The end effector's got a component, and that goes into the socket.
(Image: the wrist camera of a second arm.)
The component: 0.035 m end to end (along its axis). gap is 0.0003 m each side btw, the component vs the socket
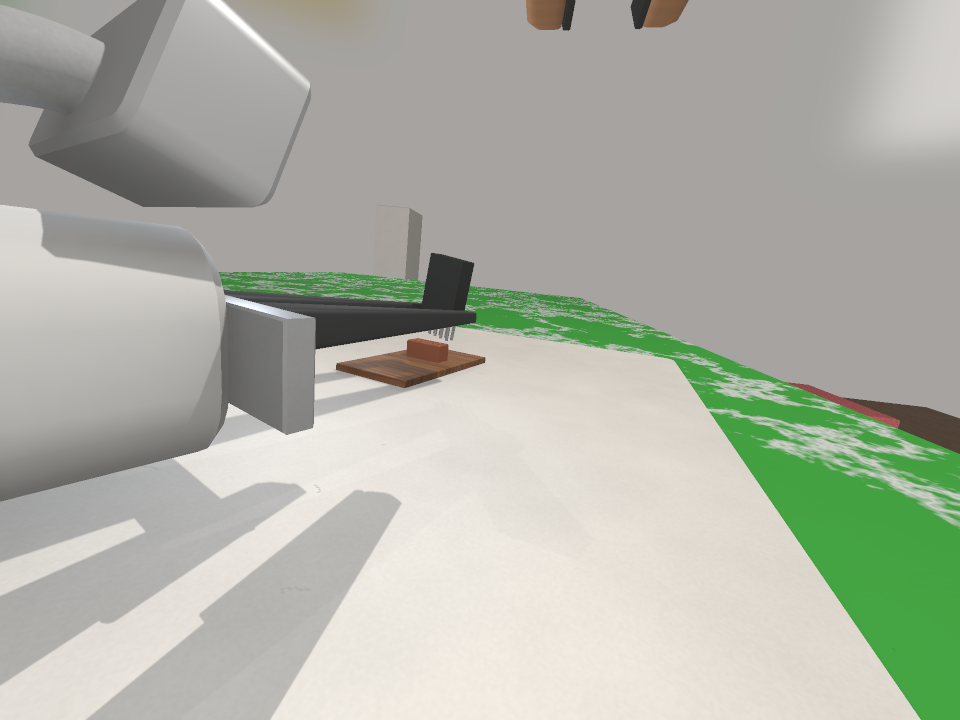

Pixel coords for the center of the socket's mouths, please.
(428, 341)
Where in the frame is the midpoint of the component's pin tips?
(437, 335)
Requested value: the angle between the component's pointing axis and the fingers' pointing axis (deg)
91°
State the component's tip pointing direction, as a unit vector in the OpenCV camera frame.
[-0.21, 0.94, 0.27]
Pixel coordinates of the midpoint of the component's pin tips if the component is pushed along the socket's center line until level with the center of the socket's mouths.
(436, 352)
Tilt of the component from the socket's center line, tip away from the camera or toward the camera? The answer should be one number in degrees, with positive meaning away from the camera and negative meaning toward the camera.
+4
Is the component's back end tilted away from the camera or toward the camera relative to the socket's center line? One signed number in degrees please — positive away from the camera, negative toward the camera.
-4
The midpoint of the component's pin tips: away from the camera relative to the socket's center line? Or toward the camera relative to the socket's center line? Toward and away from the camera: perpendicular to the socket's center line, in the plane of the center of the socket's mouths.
Toward
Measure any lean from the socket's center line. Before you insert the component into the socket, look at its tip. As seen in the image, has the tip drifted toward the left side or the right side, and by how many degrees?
The left side, 6 degrees
